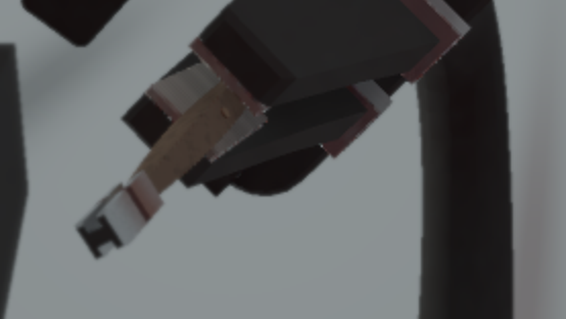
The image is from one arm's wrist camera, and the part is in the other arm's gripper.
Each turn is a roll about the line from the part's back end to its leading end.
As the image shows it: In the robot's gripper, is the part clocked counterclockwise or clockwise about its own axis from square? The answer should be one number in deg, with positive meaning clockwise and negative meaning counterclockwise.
15.5
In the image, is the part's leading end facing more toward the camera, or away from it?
Toward
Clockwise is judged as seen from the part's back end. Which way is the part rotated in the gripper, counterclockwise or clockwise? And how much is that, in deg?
Counterclockwise, 15.5°
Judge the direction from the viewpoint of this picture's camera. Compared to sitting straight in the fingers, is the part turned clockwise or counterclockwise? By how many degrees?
Clockwise, 15.5°
